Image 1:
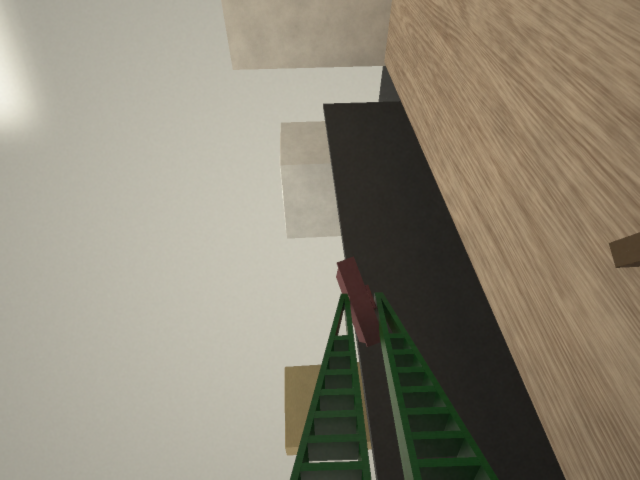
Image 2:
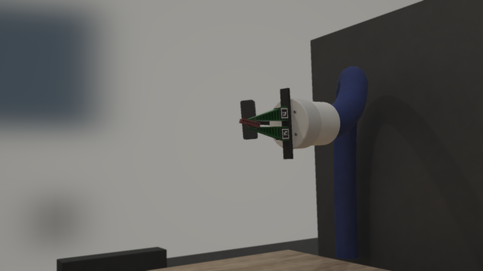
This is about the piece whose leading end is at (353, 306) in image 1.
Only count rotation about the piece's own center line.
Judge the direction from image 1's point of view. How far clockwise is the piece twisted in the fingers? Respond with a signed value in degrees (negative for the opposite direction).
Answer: -17
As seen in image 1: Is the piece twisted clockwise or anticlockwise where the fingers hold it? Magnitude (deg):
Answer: Anticlockwise, 17°
